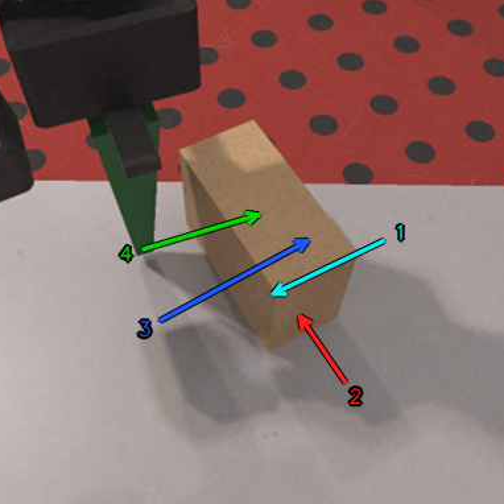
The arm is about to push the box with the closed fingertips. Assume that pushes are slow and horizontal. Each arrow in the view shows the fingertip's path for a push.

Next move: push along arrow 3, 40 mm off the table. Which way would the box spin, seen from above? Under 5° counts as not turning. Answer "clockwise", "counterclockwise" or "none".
counterclockwise
